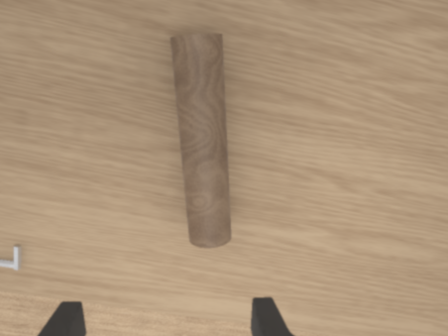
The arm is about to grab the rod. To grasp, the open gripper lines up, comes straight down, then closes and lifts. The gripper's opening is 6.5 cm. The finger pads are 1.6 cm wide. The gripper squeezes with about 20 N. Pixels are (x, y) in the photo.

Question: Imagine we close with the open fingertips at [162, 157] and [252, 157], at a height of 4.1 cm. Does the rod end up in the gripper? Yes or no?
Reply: No
